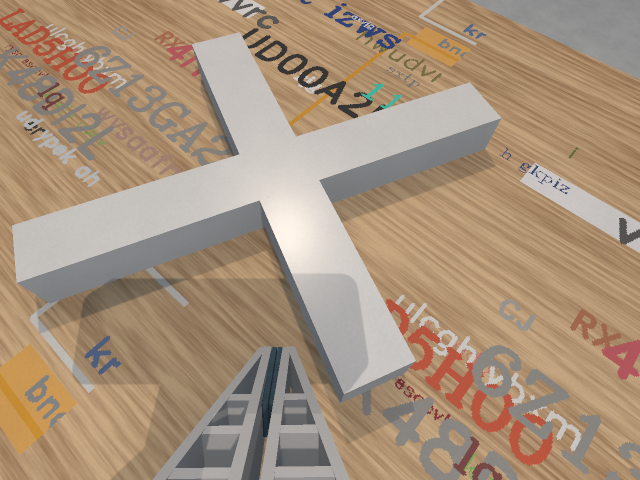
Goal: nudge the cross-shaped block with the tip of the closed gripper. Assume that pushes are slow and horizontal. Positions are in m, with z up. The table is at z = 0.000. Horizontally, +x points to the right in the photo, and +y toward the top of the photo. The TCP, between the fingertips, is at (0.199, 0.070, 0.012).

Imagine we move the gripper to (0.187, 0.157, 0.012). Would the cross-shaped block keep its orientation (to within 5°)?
No
